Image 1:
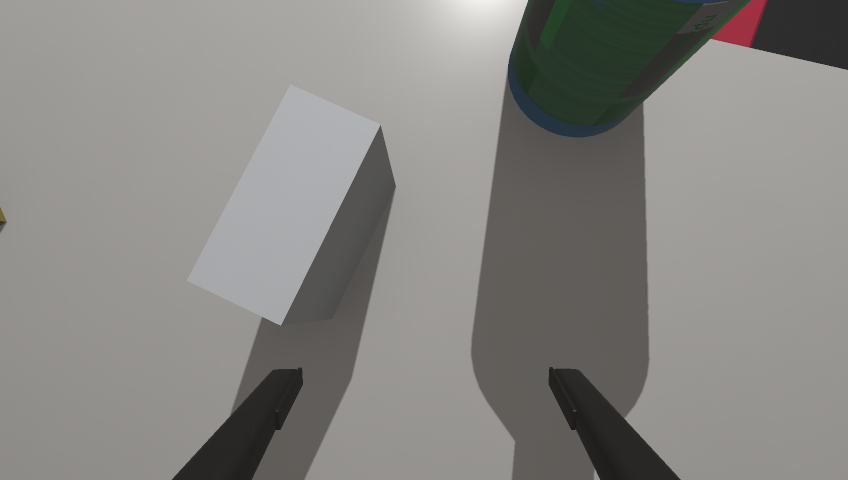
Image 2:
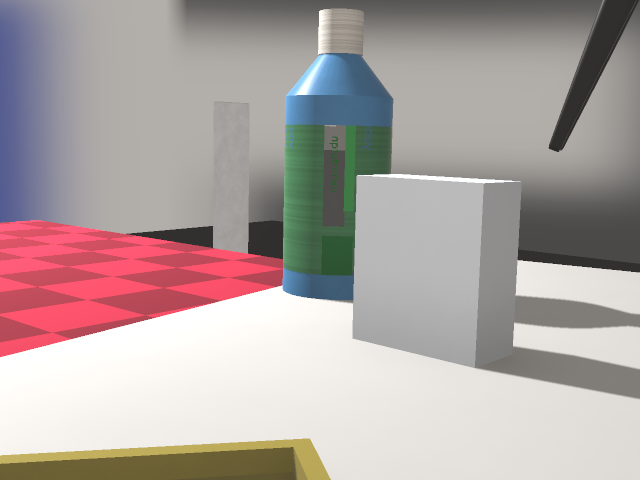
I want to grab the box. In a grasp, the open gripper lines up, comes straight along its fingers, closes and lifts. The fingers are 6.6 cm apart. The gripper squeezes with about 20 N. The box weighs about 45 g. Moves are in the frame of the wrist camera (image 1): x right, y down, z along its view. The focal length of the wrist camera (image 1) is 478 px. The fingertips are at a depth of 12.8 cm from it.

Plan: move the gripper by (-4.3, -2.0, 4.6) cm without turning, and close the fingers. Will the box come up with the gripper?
Yes.

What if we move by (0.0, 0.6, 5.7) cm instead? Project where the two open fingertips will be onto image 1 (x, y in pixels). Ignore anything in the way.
(340, 349) and (510, 349)

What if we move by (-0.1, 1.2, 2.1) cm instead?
(316, 393) and (527, 393)
